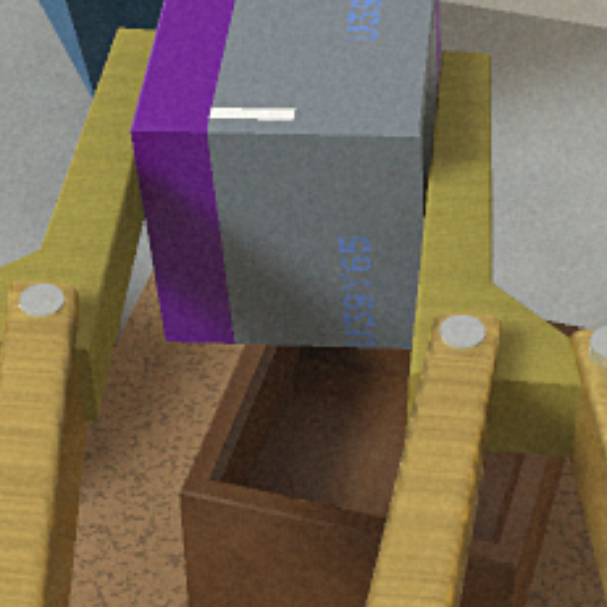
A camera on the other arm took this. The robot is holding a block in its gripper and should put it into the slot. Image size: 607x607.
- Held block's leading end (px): (309, 258)
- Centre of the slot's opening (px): (390, 405)
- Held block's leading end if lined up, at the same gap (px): (395, 286)
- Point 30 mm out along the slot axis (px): (397, 237)
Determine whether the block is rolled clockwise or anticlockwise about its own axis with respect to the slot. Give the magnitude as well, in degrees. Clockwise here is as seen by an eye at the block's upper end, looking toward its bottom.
Anticlockwise, 10°
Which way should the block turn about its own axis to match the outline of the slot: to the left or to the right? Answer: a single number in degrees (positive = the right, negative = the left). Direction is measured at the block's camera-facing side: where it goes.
-10
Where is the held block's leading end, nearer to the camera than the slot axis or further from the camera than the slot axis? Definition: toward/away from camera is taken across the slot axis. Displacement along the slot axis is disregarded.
Further
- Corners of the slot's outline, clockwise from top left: (299, 288), (549, 340), (491, 535), (220, 474)
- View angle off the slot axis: 43°
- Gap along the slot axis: 22 mm
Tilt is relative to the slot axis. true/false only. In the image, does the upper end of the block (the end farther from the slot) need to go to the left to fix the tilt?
false
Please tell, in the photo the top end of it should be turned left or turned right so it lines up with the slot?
right
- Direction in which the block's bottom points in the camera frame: [0.04, 0.66, 0.75]
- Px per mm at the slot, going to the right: 7.5
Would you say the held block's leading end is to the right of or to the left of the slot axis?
Left
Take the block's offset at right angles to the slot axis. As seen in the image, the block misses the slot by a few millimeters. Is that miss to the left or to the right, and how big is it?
To the left, 11 mm
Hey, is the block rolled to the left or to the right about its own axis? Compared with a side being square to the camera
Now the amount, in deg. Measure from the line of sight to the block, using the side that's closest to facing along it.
Left, 9°
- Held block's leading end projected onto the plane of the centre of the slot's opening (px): (309, 378)
